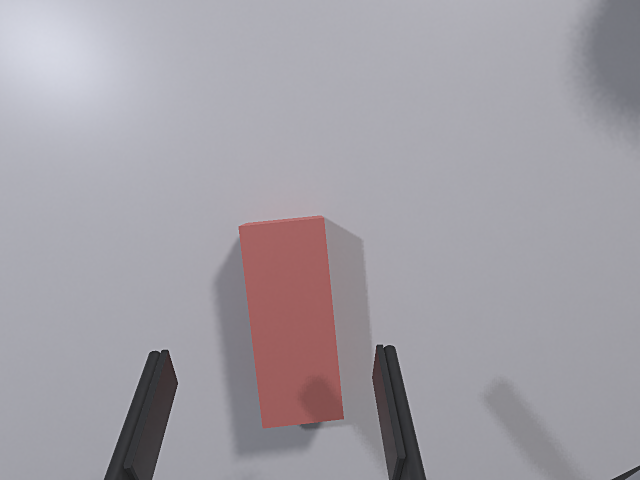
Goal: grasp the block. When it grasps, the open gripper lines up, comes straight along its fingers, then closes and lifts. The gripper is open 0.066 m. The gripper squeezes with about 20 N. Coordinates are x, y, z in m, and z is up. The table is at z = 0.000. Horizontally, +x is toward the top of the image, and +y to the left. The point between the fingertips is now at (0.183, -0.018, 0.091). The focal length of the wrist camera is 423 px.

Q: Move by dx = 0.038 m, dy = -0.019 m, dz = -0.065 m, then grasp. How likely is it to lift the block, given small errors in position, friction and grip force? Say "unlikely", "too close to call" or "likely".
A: unlikely
